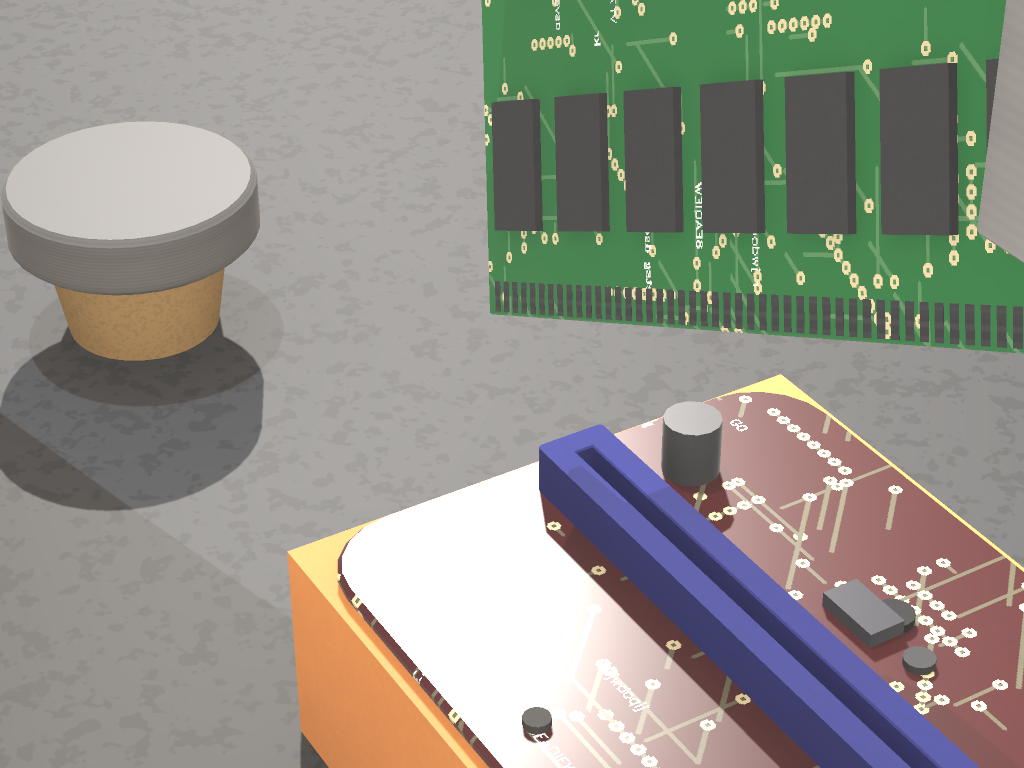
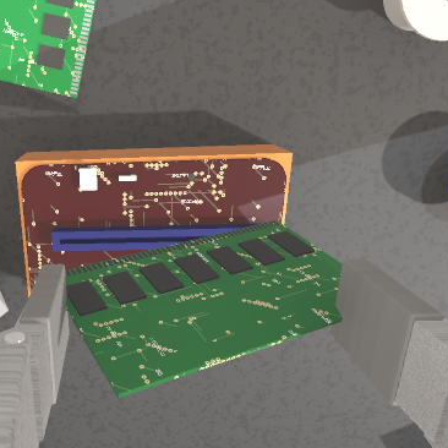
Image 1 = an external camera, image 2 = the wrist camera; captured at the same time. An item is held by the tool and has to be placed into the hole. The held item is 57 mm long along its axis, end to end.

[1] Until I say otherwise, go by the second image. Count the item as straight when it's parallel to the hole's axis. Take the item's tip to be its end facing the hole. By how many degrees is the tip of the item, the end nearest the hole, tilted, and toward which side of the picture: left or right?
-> 20° to the left
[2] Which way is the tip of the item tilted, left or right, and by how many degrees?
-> Left, 20 degrees
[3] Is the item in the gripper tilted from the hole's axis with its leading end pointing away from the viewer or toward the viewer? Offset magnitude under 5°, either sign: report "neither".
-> toward
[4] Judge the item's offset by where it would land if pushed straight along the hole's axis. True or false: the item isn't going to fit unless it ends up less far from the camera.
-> False
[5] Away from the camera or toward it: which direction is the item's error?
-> Toward the camera.
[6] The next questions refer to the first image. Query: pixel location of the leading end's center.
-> (742, 332)
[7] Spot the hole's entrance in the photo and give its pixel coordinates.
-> (815, 664)
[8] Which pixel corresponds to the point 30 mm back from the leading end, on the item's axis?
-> (737, 30)
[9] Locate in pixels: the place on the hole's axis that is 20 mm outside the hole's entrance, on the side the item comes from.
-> (828, 527)
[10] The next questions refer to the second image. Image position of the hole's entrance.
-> (160, 239)
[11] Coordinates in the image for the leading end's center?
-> (171, 246)
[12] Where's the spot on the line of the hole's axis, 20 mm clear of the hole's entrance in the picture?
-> (164, 253)
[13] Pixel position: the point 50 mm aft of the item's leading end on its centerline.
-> (257, 329)
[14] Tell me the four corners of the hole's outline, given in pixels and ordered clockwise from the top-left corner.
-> (62, 239), (261, 235), (261, 240), (63, 244)
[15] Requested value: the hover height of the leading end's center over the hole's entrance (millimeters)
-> 51 mm
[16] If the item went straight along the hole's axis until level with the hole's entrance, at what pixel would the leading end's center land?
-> (160, 211)
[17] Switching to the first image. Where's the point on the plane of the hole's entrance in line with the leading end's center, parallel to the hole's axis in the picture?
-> (718, 710)
